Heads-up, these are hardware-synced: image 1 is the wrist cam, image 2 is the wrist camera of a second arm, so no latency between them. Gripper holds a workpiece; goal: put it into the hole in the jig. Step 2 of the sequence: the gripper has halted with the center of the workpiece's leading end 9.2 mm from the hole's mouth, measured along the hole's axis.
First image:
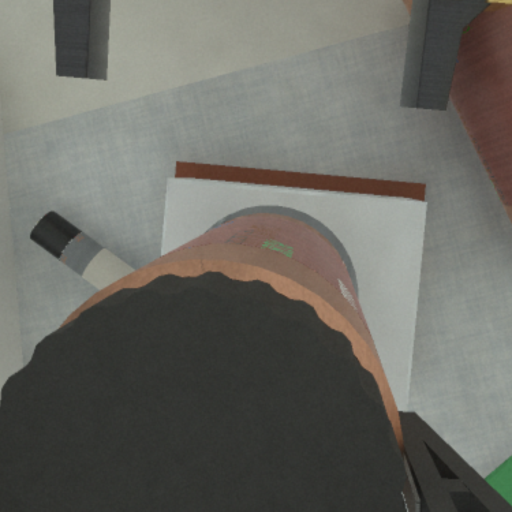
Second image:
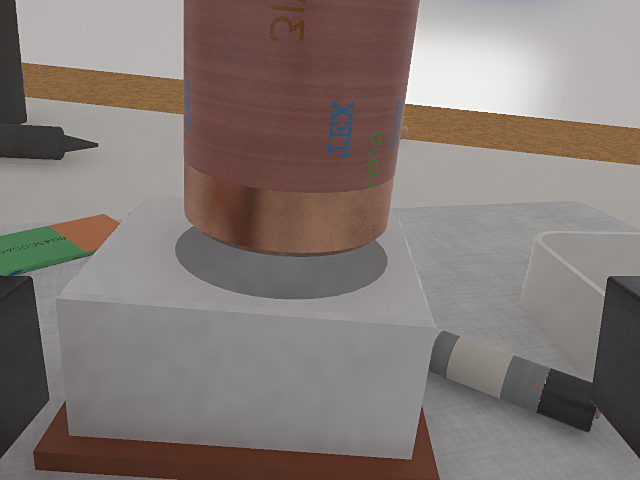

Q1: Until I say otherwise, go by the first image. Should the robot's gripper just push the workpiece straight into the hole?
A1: Yes. It's lined up and straight, so slide it straight in.
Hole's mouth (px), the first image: (268, 294)
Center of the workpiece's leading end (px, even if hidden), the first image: (265, 299)
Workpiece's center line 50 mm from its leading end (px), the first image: (249, 342)
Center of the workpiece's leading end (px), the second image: (286, 217)
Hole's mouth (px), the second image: (282, 248)
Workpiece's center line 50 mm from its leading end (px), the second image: (300, 25)
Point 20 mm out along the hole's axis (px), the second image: (287, 180)
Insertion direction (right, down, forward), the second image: [-0.09, 0.92, 0.39]
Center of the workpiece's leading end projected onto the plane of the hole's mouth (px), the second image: (284, 248)
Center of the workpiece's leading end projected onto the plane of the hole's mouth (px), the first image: (267, 294)
